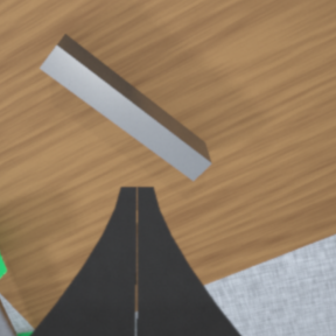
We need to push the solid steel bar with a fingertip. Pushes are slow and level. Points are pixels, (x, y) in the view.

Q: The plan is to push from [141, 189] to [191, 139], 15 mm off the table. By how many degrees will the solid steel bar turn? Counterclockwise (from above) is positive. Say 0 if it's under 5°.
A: 20
